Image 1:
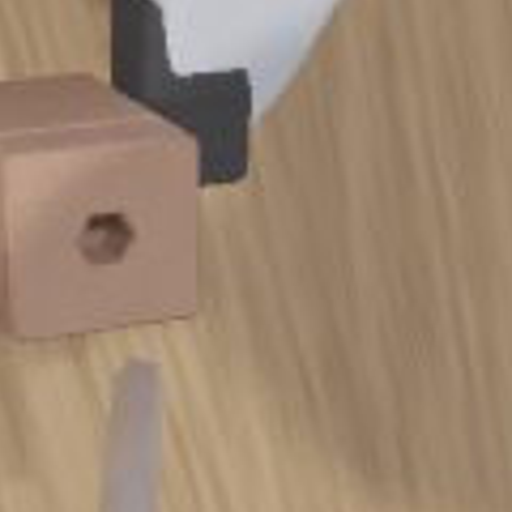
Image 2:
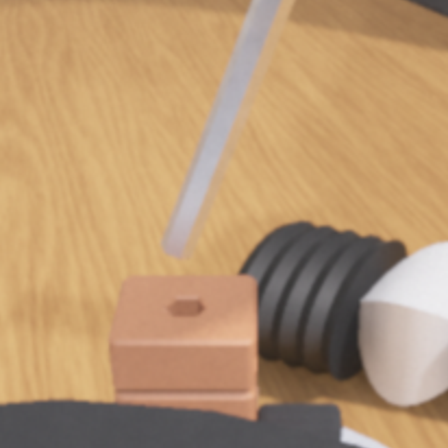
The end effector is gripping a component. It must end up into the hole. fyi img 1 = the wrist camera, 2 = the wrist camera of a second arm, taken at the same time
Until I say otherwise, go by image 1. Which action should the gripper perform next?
Swing the component's back end 22° right, pivoting on its tip. Turn it 14° counterclockwise, as seen from its back end. Shift the component 2.1 mm left and 10.5 mm toward the top of the picture. Then slide it straight in.
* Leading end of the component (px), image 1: [139, 380]
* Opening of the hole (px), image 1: [106, 240]
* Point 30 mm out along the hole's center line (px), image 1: [278, 383]
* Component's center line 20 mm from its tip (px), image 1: [129, 496]
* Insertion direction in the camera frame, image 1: [-0.35, -0.37, 0.86]
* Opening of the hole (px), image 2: [185, 306]
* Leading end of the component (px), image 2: [175, 252]
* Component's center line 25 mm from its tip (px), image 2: [258, 39]
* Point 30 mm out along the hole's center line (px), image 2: [169, 2]
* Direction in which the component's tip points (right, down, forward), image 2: [-0.37, 0.78, 0.50]
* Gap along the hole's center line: 0.7 mm
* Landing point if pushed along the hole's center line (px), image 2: [175, 258]
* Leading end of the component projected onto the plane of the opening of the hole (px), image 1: [135, 376]
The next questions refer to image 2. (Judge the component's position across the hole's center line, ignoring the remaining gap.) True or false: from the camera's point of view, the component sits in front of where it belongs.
False
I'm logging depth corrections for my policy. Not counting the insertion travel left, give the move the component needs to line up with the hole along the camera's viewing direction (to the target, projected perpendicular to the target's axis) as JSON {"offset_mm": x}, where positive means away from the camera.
{"offset_mm": -10.7}
